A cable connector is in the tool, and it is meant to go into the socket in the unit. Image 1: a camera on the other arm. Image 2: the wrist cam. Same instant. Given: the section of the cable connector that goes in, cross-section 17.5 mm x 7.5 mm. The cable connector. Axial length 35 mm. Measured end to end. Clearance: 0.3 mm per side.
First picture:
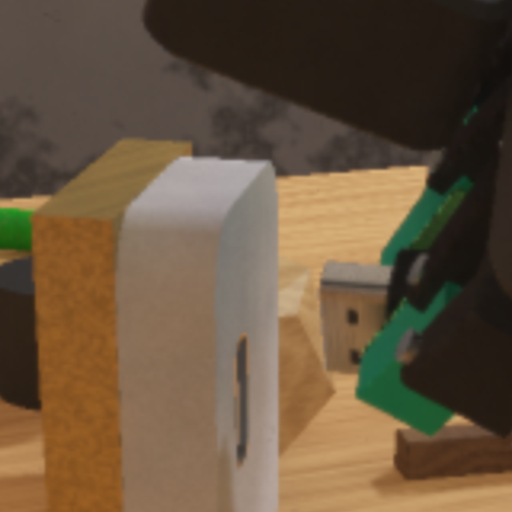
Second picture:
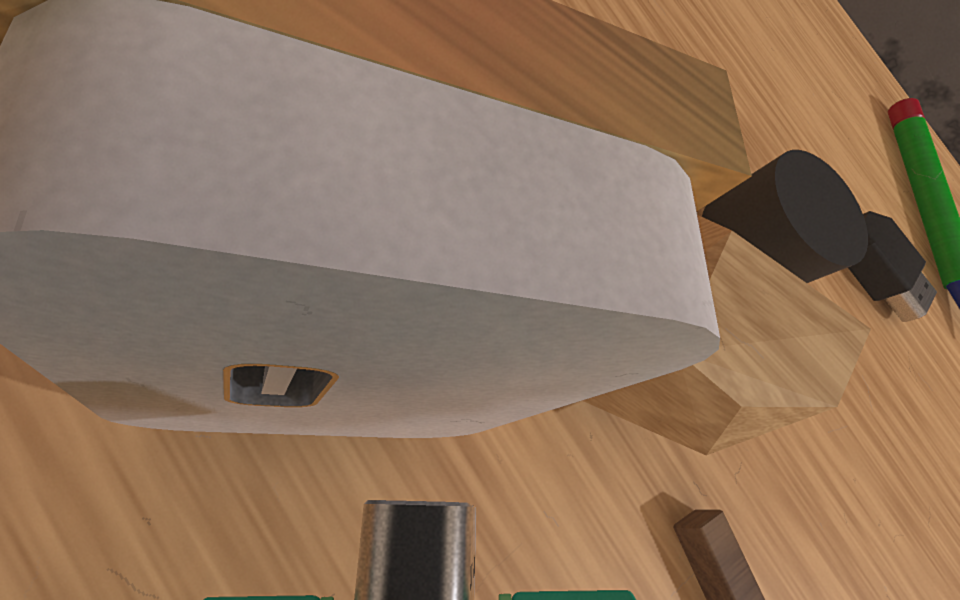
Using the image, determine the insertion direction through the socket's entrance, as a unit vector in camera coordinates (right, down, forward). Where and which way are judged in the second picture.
[-0.02, -0.93, 0.36]
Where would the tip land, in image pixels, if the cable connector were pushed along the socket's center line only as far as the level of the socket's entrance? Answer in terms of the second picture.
(430, 377)
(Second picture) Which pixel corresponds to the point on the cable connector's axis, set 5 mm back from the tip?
(424, 572)
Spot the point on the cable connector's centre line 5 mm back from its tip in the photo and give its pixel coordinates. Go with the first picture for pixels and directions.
(360, 320)
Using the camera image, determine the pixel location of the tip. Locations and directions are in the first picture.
(326, 317)
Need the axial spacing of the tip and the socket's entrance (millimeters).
10.4 mm
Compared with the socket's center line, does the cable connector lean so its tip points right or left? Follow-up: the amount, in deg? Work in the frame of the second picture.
right, 3°
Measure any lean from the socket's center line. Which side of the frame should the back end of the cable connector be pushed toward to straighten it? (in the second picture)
Right
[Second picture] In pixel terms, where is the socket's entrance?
(277, 389)
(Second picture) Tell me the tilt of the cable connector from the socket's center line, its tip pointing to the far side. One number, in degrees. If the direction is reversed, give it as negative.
0
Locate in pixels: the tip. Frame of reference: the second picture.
(428, 503)
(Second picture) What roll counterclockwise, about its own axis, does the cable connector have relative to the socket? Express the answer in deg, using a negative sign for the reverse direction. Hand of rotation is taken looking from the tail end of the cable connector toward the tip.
25
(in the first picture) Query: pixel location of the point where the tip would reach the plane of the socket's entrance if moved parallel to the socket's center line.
(256, 312)
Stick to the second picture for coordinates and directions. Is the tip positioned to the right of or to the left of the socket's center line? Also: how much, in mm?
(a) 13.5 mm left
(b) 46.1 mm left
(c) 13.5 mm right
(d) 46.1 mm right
c
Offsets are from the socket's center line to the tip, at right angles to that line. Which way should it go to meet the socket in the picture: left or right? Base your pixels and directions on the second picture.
Left
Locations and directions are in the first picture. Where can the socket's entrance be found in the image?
(241, 400)
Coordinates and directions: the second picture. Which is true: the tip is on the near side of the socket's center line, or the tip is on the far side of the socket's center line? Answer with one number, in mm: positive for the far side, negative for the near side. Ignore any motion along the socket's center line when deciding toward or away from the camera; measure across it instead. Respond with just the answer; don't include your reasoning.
-7.3
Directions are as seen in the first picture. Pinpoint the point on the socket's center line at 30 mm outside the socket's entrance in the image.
(449, 414)
